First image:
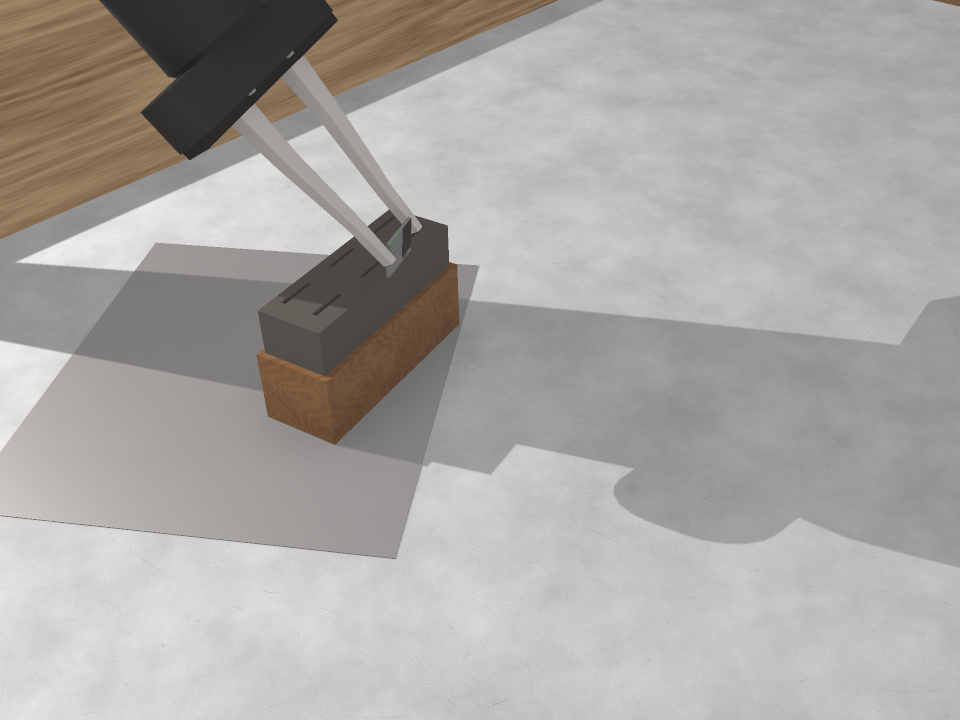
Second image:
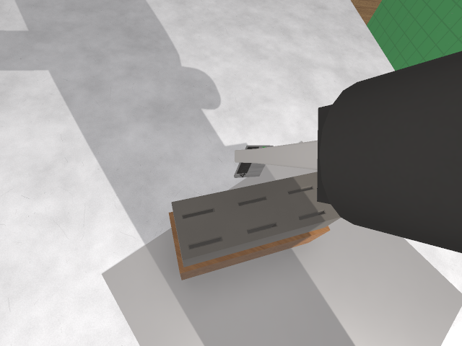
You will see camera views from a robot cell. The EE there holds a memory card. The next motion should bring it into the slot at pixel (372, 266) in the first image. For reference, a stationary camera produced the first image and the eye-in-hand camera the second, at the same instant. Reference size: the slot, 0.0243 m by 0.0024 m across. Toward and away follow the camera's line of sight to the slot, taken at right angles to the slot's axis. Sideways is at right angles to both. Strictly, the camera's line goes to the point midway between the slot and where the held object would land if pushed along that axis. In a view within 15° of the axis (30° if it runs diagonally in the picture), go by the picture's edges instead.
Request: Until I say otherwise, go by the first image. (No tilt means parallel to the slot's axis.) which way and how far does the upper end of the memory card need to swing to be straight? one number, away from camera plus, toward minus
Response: +21°

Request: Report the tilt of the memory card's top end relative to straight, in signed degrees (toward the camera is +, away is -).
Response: +21°

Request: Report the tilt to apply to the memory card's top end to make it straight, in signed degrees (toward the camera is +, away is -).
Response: -21°

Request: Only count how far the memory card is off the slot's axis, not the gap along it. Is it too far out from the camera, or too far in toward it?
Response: Too far in toward the camera, 11.2 mm.

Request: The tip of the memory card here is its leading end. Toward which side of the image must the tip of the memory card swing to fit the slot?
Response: Right

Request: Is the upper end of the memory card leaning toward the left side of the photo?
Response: No

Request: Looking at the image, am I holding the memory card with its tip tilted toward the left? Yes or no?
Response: Yes

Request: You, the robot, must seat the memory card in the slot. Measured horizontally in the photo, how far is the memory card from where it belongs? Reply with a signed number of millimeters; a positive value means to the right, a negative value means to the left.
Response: +15.5 mm

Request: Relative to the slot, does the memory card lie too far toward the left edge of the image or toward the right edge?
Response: It lies too far toward the right edge.
